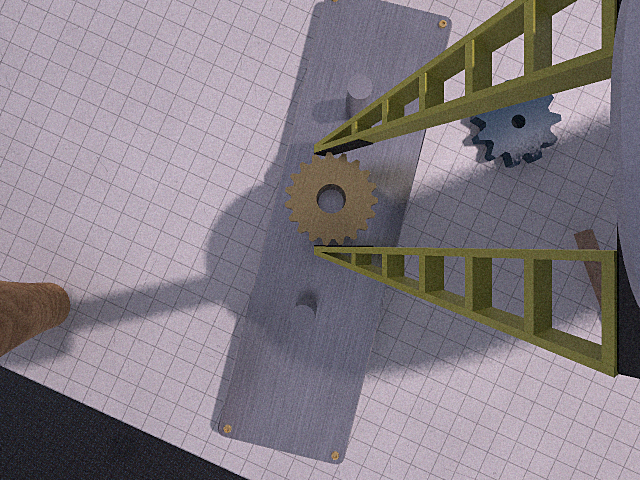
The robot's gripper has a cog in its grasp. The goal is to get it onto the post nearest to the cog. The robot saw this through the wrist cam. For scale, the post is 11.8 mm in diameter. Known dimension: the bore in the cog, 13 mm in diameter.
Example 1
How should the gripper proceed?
It's lined up and straight, so push it straight on.
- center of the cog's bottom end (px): [331, 200]
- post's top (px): [331, 202]
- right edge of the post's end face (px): [343, 202]
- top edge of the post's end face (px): [331, 189]
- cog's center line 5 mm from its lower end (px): [331, 199]
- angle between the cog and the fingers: 40°
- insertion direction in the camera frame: [0.00, 0.00, 1.00]
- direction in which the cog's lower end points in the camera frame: [0.01, 0.00, 1.00]

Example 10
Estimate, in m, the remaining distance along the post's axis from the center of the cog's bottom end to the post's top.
Unclear when looking along the axis: roughly 0.0000 to 0.0160 m. A look from the side would settle it.
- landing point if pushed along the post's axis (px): [331, 201]
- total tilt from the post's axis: 0°
